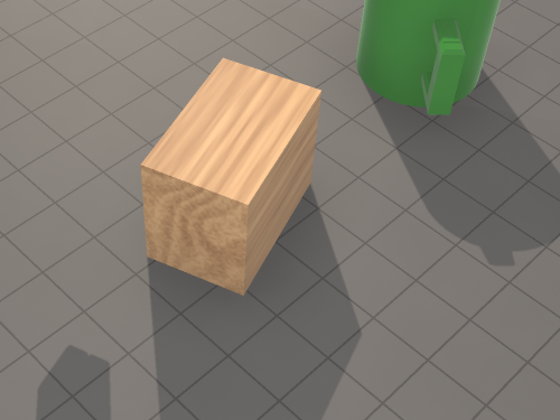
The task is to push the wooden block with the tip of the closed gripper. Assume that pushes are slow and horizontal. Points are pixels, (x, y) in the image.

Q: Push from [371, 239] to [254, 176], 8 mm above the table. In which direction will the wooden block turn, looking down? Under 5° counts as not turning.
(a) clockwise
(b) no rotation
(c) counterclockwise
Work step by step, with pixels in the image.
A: In the image, it goes mostly left.
The center of mass is at [233, 174]. Projected to the push's height, it's at [232, 208].
The push's line passes above the center of mass.
Pushing left, above the center of mass, turns it counterclockwise.
Answer: c
